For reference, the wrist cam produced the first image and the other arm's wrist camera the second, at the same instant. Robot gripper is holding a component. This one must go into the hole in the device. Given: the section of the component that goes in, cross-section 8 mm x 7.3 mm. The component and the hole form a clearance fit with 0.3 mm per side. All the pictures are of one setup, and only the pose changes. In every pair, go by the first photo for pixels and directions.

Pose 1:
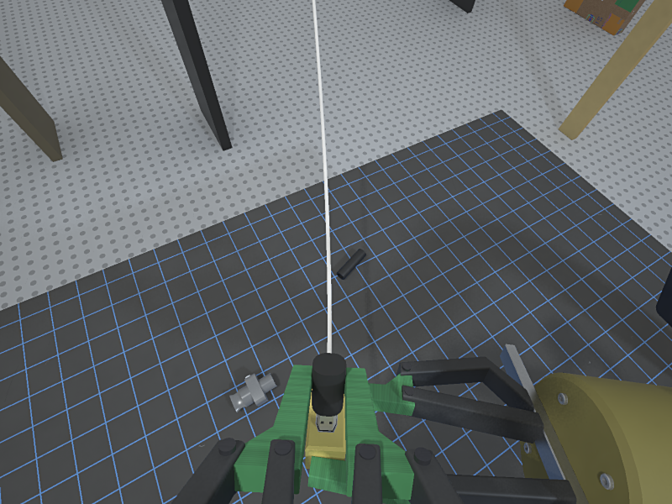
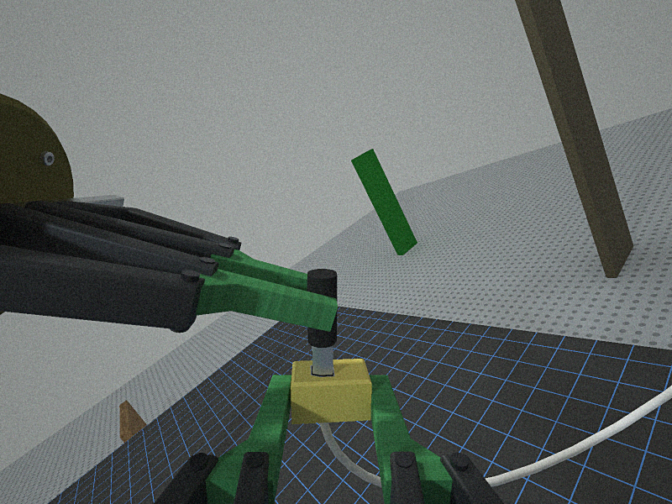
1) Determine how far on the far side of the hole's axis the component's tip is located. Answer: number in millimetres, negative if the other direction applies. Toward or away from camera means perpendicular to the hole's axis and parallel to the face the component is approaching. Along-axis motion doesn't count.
0.0
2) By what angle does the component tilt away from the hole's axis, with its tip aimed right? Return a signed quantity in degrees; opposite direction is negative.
0
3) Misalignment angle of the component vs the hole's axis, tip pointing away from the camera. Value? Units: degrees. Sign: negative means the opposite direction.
0
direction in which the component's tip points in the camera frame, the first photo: [-0.04, 0.85, 0.53]

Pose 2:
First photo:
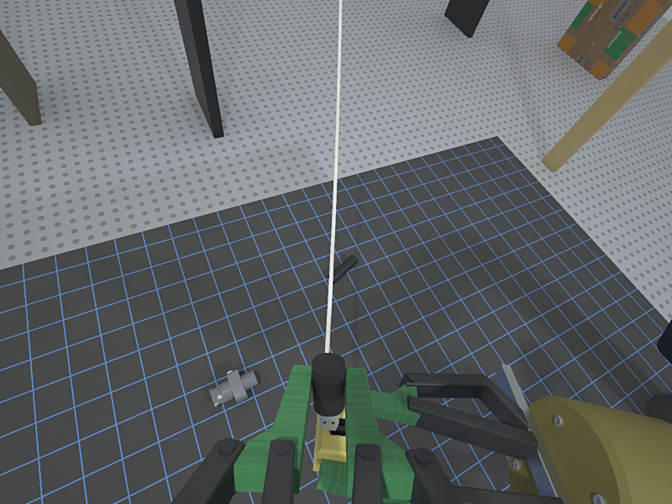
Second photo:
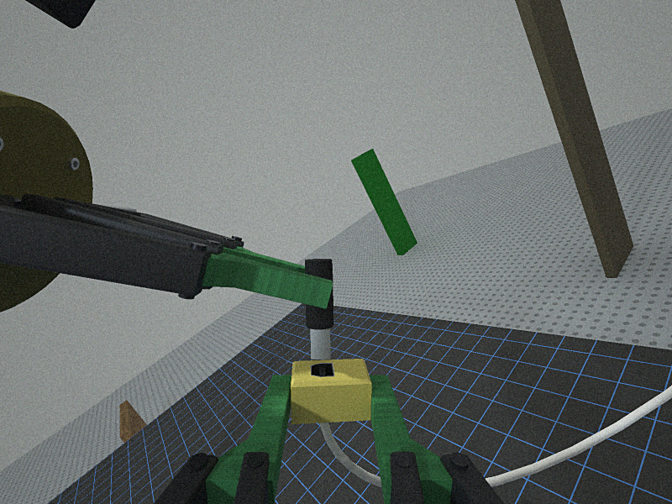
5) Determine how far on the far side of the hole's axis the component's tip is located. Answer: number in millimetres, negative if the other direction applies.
-1.5
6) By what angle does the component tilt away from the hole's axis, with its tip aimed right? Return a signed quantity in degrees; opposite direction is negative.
10
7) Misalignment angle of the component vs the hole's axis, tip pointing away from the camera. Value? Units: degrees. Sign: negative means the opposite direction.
3
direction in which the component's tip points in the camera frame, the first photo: [0.00, 0.85, 0.53]

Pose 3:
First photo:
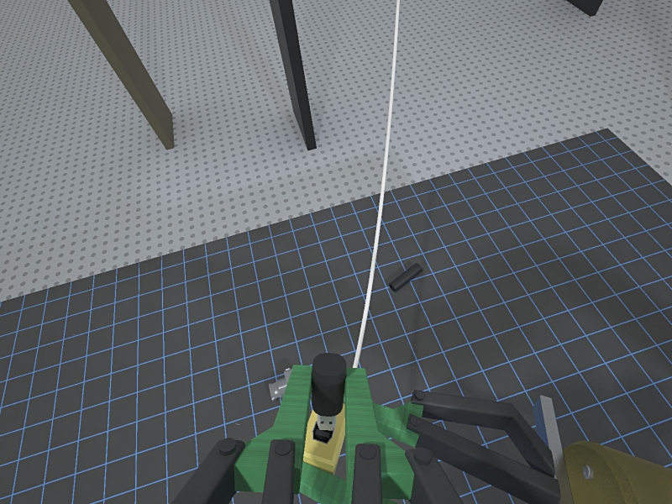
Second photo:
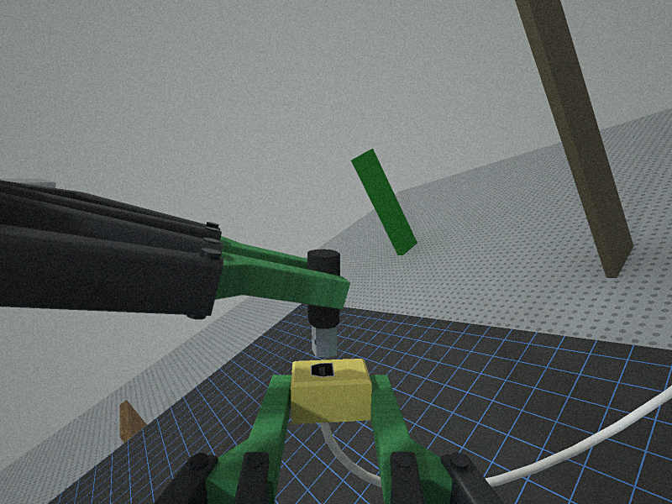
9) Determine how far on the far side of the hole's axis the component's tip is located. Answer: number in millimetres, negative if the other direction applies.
0.1
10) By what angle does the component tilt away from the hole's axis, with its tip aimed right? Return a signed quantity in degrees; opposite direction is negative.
0
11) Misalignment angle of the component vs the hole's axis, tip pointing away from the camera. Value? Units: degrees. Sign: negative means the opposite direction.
0
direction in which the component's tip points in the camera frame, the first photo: [-0.04, 0.85, 0.53]

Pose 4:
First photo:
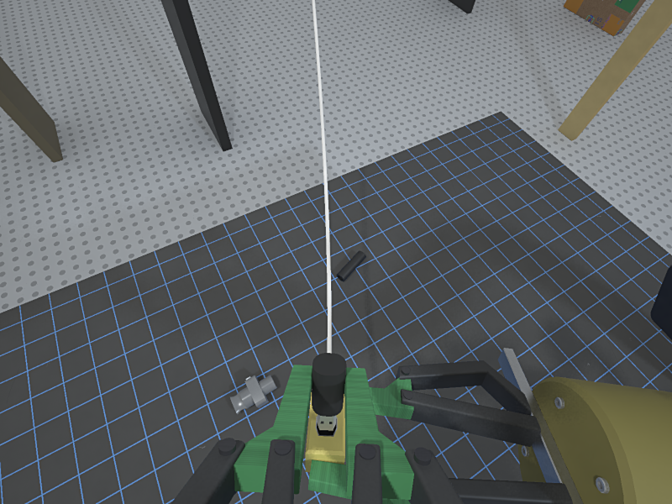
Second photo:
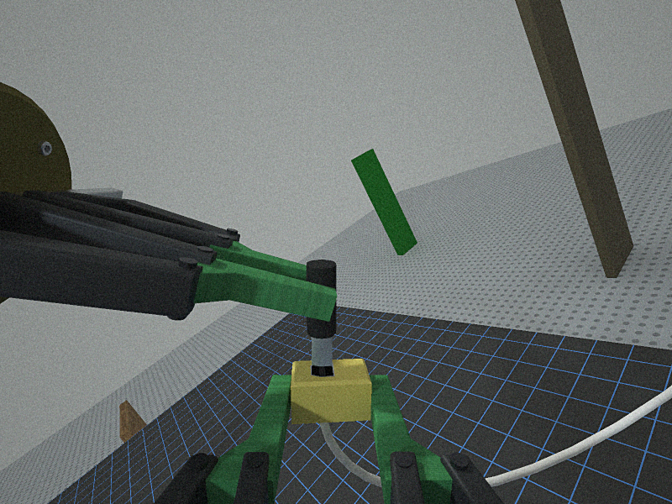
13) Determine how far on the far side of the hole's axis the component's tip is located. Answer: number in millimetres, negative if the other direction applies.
-0.3
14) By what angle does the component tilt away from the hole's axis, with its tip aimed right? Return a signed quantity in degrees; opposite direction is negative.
0
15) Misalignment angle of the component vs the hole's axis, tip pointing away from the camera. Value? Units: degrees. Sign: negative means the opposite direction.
0
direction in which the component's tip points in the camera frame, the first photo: [-0.04, 0.85, 0.53]

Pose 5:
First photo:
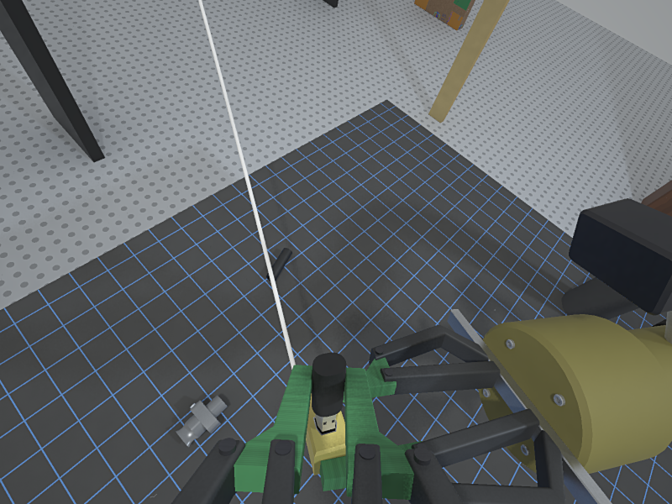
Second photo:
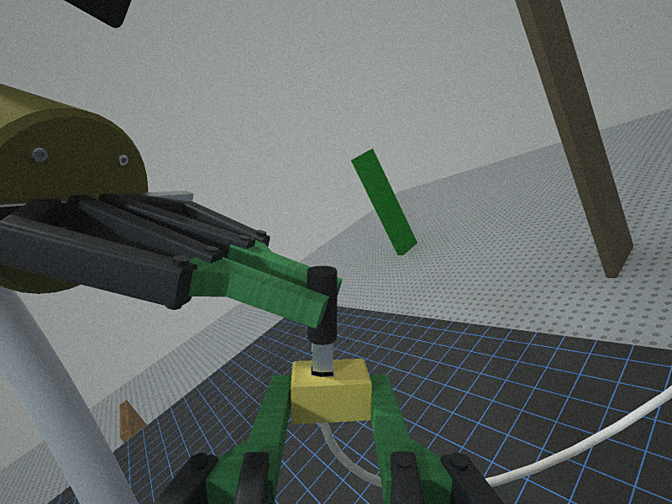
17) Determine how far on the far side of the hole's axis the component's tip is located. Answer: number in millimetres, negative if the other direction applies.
0.0
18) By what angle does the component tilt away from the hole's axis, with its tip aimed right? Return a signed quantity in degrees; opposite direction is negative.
0
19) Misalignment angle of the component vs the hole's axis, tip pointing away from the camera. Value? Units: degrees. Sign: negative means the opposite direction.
0
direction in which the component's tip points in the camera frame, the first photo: [-0.05, 0.85, 0.53]

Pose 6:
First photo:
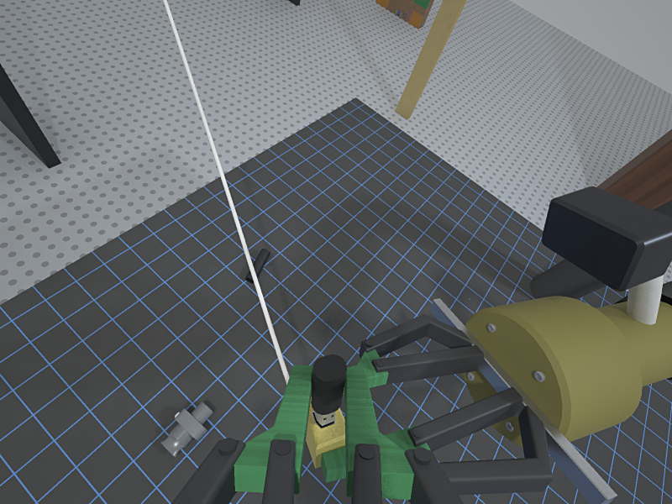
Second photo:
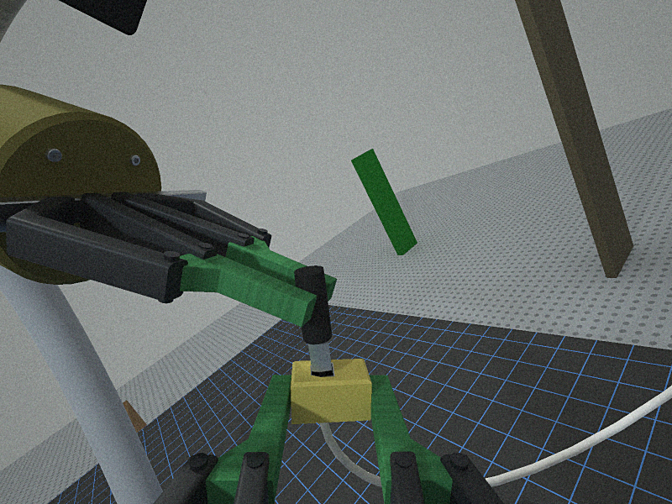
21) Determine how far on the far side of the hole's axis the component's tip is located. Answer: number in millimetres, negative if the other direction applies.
-0.2
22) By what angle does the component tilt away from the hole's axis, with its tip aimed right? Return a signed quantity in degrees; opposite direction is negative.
-2
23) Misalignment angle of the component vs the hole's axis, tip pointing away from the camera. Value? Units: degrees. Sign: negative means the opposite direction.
6
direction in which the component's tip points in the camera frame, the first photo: [-0.07, 0.78, 0.62]
